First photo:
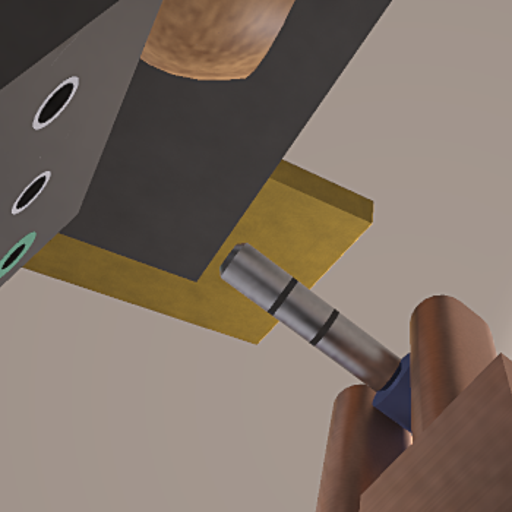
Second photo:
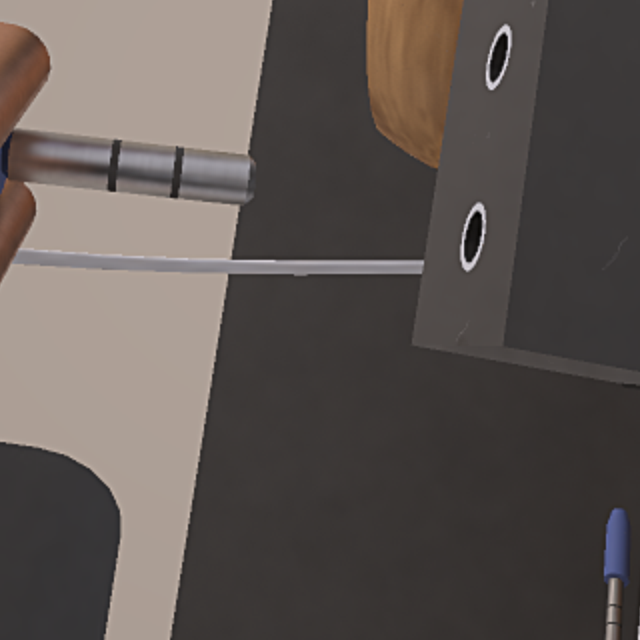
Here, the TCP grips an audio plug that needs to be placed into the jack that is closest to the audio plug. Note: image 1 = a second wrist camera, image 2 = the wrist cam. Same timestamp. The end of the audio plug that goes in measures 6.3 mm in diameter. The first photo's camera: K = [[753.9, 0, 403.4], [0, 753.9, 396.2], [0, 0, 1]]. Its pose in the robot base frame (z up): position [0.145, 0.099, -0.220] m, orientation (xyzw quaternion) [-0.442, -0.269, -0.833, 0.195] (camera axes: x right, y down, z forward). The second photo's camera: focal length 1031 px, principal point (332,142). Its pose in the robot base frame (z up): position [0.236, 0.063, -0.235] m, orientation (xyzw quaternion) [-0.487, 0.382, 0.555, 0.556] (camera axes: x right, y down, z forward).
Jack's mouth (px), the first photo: (55,102)
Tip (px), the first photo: (228,256)
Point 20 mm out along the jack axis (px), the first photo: (180,207)
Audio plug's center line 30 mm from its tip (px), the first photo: (392,378)
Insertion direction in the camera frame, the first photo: [-0.73, -0.62, -0.28]
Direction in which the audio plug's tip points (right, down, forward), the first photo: [-0.78, -0.58, -0.22]
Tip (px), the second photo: (253,181)
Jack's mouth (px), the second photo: (473,236)
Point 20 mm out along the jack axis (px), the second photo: (322,206)
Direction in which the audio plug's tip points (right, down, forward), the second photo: [0.98, 0.12, 0.16]
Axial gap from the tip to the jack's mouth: 29.1 mm
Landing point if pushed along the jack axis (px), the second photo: (475,226)
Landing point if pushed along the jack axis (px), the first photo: (53,109)

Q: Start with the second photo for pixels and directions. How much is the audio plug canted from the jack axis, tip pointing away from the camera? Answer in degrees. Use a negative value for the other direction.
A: 0.1

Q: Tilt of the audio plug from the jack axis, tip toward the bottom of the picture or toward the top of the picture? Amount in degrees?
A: Up, 5.1°

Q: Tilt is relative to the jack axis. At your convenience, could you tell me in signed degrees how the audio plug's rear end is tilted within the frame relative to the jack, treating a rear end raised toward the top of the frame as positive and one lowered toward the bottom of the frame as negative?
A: -5.1°

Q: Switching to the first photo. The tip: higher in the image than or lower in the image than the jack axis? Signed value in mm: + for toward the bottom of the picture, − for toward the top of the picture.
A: 0.9

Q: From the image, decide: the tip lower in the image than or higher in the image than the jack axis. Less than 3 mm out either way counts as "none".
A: none

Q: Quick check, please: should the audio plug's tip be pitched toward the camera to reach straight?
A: Yes

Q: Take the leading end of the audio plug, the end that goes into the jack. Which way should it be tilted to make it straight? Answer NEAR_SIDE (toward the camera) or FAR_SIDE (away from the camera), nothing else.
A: NEAR_SIDE
